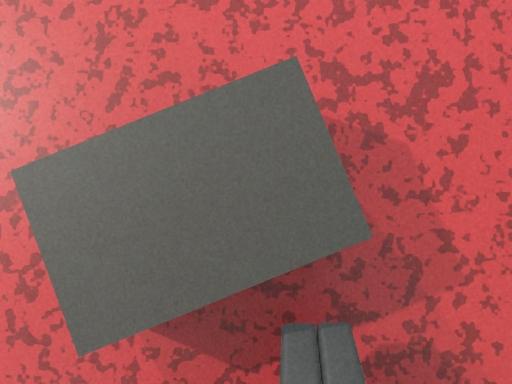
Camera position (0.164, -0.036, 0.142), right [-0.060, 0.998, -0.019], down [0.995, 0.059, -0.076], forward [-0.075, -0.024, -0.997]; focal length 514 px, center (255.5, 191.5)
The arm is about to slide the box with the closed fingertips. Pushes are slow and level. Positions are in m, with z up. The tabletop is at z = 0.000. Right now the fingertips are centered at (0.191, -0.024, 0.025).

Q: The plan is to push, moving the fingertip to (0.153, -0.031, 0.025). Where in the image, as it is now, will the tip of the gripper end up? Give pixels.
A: (291, 184)

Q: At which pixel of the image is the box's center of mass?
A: (201, 208)

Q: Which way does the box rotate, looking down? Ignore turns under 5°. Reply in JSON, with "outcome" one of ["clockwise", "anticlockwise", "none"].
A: {"outcome": "anticlockwise"}

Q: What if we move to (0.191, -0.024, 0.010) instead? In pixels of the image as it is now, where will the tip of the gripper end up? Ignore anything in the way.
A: (308, 340)
